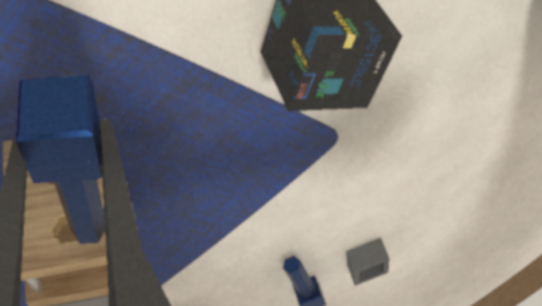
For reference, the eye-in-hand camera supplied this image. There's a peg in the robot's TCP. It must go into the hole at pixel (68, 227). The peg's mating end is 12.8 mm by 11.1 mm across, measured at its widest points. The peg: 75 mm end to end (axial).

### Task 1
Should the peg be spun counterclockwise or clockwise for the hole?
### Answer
Counterclockwise
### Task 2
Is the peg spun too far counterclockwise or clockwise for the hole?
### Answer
Clockwise
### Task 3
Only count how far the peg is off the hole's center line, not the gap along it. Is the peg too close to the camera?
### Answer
Yes.
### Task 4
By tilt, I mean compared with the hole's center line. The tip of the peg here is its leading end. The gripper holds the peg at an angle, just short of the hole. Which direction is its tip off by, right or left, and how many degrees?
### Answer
Left, 2.1 degrees
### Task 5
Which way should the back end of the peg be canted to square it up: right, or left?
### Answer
It should be canted left.
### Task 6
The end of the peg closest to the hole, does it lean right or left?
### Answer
It leans left.
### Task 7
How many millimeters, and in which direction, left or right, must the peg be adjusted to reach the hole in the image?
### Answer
6.4 mm, left
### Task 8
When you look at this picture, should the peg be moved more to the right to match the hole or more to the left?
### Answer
left
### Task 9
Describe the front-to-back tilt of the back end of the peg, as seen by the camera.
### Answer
Leaning toward the camera
